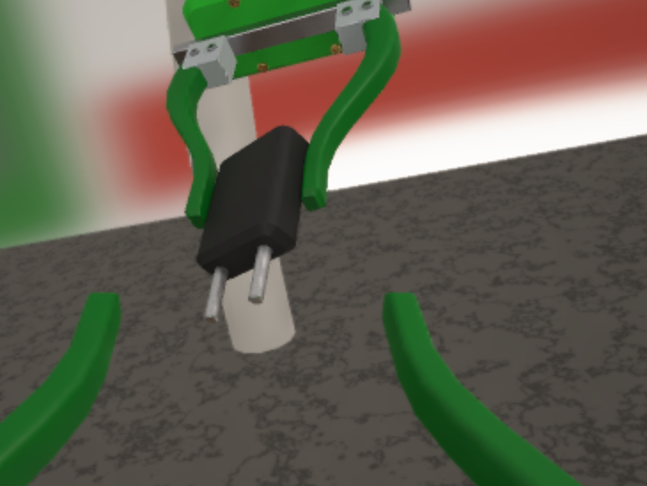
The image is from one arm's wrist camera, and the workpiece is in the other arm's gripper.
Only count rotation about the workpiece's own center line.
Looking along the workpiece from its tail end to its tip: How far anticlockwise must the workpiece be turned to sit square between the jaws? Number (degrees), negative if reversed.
23
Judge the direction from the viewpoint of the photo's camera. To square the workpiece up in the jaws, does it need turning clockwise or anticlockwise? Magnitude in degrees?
23 degrees clockwise
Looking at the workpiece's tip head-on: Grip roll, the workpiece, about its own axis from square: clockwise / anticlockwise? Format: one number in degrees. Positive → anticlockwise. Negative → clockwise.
23
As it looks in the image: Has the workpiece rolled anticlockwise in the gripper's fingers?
yes
